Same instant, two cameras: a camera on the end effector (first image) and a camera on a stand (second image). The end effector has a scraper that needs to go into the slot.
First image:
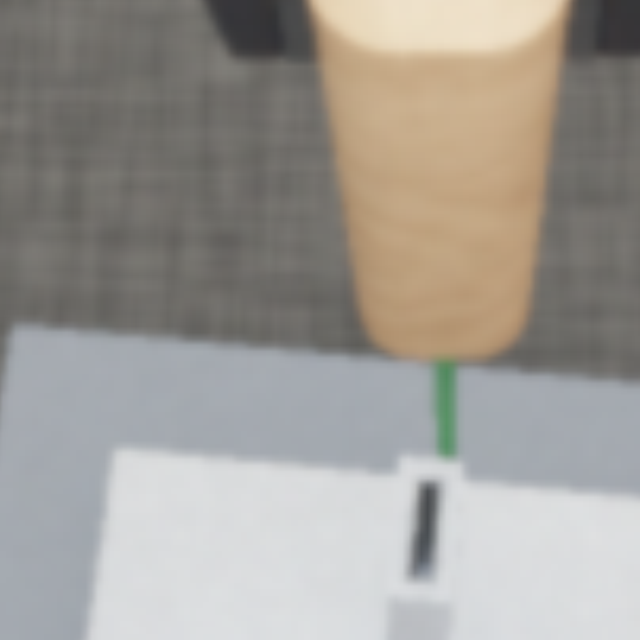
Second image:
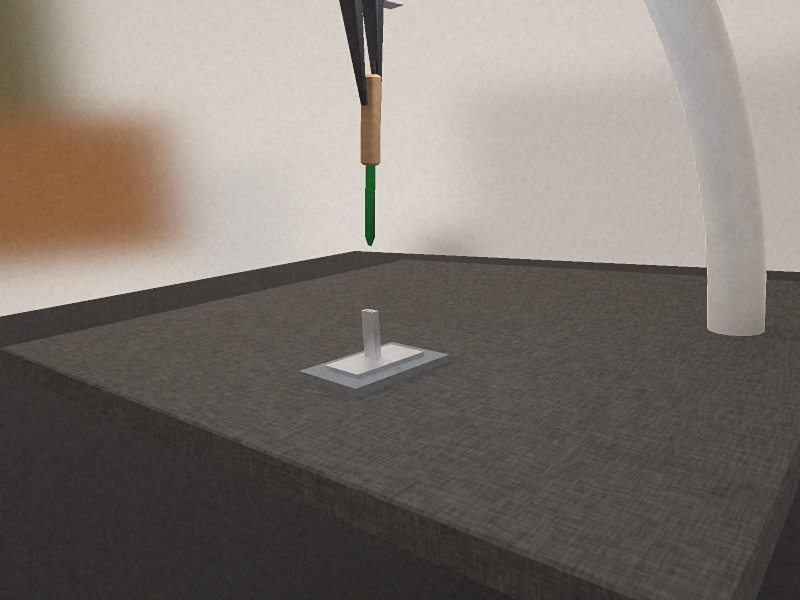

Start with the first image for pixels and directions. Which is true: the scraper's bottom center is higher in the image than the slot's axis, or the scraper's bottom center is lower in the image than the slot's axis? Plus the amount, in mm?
lower, 4 mm

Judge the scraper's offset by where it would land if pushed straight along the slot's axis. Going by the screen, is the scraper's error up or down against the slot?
The error is down on the screen.

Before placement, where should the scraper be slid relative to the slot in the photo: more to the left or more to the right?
It should be slid more to the left.

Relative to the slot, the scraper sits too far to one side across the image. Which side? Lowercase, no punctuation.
right

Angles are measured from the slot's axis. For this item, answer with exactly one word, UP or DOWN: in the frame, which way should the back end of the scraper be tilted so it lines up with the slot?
UP

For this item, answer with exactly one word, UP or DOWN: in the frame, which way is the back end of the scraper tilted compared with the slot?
DOWN

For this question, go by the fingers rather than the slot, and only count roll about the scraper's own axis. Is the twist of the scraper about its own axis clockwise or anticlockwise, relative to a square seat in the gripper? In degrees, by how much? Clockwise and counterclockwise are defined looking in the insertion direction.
0 deg
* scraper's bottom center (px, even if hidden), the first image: [446, 415]
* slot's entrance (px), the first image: [425, 528]
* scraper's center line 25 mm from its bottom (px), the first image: [445, 367]
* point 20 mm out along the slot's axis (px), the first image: [426, 483]
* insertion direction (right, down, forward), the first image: [0.00, 0.41, 0.91]
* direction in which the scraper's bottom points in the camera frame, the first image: [0.02, 0.30, 0.95]
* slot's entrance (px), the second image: [369, 310]
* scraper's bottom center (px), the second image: [369, 245]
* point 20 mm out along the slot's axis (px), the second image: [368, 289]
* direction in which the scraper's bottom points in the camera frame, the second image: [-0.02, 0.96, 0.29]
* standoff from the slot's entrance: 61 mm
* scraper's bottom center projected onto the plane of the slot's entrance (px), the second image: [374, 310]
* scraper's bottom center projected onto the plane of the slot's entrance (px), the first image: [439, 566]
